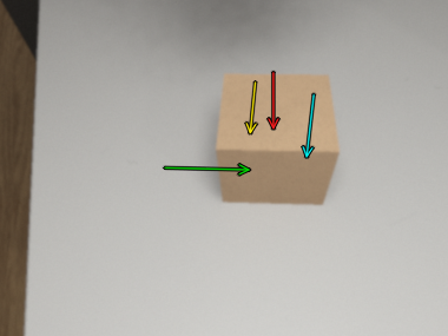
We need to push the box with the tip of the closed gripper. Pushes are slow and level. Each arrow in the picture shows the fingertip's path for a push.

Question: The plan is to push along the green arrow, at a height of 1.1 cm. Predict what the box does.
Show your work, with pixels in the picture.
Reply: The push goes from (164, 167) to (248, 169).
In the picture, it goes mostly right.
The center of mass is at (274, 140). Projected to the push's height, it's at (272, 157).
The push's line passes below the center of mass.
Pushing right, below the center of mass, turns it counterclockwise.
Answer: It slides, and turns counterclockwise by about 25° (seen from above).
